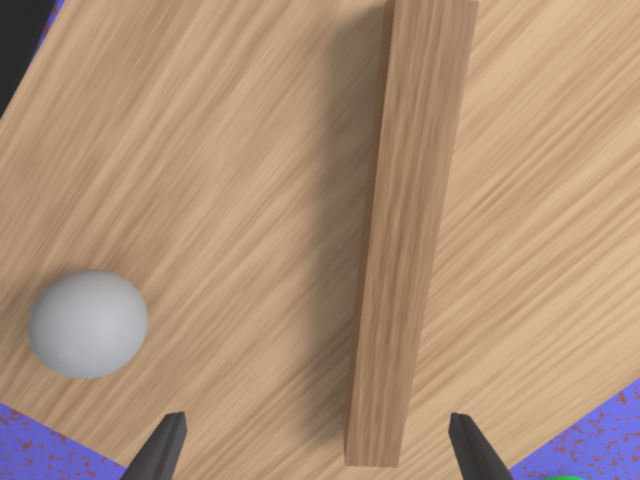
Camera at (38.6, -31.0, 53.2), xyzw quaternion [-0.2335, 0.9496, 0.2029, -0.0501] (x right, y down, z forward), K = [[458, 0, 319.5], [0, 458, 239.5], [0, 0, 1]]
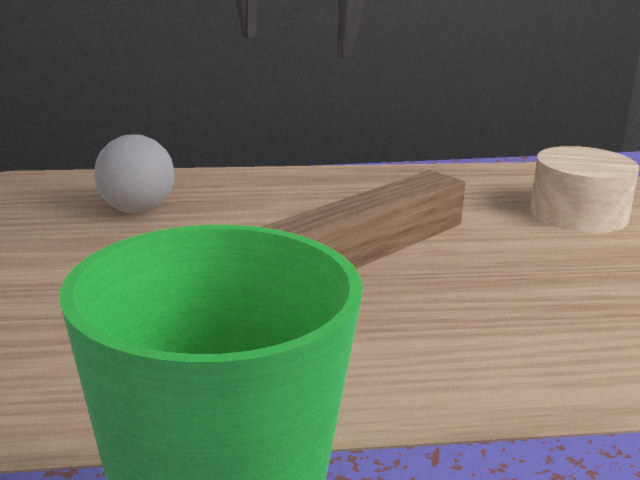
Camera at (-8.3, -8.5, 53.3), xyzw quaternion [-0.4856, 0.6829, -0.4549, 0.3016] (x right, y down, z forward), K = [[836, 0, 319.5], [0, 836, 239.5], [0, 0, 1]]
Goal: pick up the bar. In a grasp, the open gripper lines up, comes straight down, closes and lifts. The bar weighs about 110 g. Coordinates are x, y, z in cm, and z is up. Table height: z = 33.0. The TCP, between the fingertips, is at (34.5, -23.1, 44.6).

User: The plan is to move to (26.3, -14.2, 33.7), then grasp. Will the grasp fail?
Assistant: No
